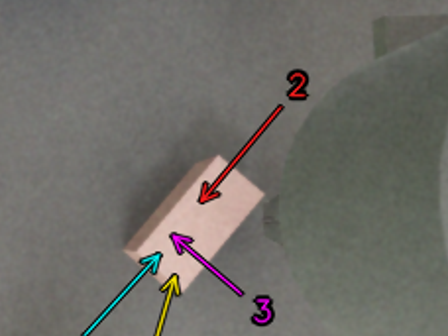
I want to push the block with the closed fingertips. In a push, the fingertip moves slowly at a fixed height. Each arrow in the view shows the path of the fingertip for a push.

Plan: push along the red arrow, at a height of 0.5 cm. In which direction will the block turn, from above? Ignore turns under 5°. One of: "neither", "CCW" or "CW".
neither
